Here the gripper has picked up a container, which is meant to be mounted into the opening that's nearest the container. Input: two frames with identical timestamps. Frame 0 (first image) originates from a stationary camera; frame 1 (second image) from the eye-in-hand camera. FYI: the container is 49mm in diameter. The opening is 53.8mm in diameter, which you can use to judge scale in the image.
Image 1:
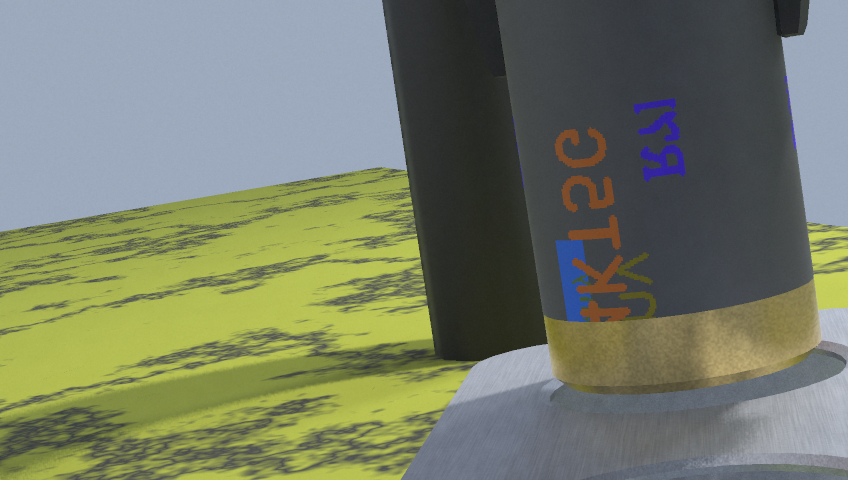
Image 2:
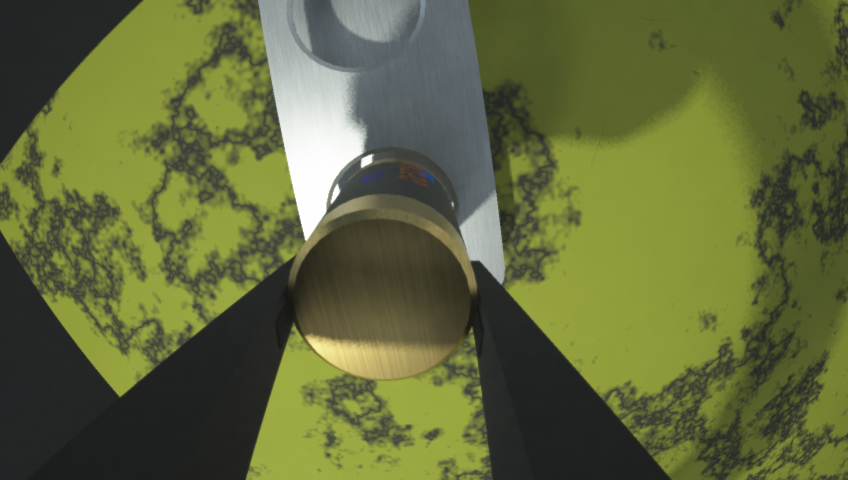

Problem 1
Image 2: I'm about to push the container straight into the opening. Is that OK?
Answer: Yes. It's lined up and straight, so slide it straight in.
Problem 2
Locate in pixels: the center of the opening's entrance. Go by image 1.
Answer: [695, 373]
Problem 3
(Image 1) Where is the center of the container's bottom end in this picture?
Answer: [687, 364]
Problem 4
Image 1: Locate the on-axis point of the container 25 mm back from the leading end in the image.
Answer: [667, 229]
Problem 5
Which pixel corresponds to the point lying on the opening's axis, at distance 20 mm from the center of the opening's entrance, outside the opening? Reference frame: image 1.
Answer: [680, 265]
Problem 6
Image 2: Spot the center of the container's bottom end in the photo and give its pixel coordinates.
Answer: [394, 214]
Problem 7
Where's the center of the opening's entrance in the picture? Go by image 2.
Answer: [391, 213]
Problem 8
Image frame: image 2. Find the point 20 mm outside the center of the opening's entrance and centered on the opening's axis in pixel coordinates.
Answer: [389, 226]
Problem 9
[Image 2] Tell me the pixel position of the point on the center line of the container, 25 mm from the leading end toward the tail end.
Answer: [391, 231]
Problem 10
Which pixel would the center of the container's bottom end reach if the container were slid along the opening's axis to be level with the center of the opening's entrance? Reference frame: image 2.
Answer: [394, 213]
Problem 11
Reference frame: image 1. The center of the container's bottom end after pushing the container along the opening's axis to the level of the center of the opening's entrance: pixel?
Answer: [688, 374]
